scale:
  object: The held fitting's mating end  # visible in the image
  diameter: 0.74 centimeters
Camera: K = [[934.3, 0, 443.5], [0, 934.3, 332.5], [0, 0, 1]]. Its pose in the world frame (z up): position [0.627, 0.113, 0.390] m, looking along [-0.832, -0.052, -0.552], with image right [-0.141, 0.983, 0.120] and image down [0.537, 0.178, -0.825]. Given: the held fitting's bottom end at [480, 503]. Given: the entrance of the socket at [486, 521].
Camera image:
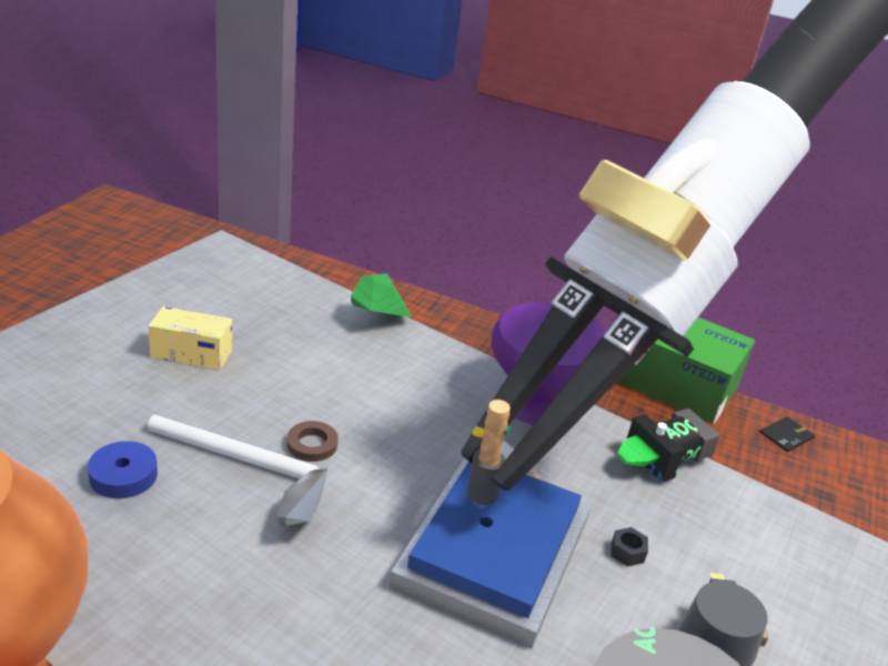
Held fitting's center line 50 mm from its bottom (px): [494, 432]
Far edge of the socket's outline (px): [487, 516]
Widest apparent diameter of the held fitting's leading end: 14 px
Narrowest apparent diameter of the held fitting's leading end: 9 px
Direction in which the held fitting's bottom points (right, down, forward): [-0.12, 0.82, 0.55]
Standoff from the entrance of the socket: 11.9 mm
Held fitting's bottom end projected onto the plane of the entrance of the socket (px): [477, 518]
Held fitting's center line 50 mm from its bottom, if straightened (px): [494, 432]
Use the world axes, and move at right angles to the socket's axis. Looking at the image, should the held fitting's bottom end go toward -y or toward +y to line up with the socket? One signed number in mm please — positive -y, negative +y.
-4.9
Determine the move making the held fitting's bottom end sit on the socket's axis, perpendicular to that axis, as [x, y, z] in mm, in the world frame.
[0.9, 4.9, 0.0]
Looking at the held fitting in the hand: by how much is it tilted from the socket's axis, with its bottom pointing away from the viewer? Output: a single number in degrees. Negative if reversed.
0
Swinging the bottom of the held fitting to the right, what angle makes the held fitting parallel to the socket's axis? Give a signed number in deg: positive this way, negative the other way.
0
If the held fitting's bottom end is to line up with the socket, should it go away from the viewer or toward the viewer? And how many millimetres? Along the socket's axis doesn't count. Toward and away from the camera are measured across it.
Toward, 0.7 mm
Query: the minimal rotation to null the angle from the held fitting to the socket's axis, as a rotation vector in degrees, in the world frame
[0, 0, 0]
